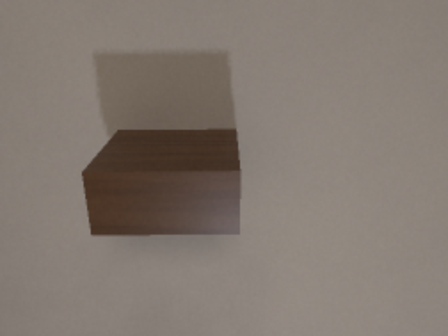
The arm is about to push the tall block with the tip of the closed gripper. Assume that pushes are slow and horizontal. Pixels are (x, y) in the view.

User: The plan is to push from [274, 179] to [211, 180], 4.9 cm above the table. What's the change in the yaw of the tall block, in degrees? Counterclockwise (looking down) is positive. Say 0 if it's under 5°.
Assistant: 0
